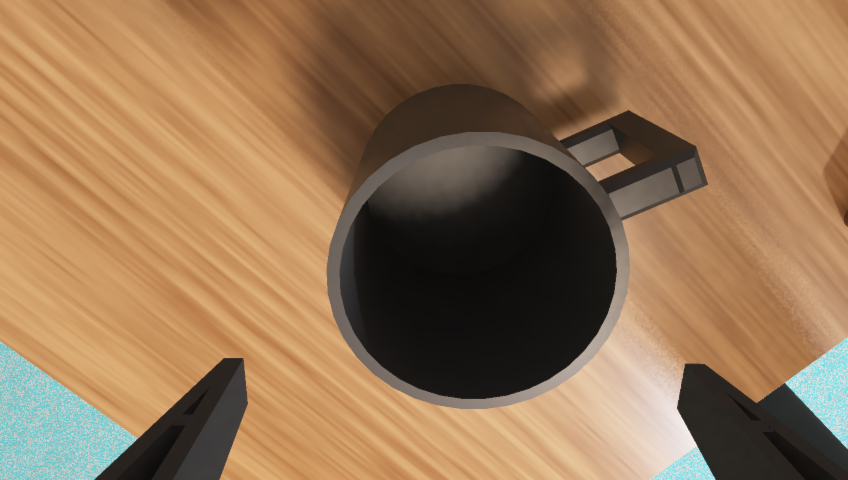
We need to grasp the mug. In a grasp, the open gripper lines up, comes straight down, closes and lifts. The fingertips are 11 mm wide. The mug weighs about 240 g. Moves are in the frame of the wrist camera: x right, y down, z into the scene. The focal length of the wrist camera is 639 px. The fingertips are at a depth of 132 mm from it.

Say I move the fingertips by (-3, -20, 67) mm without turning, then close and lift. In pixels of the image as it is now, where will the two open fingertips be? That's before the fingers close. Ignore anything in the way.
(296, 270) and (585, 273)

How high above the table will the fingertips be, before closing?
70 mm

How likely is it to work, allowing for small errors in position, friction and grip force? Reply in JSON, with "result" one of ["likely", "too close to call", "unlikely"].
{"result": "unlikely"}

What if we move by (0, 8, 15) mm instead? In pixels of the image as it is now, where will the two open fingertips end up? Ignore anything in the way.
(263, 403) and (654, 407)

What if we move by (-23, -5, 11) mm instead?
(156, 346) and (558, 351)
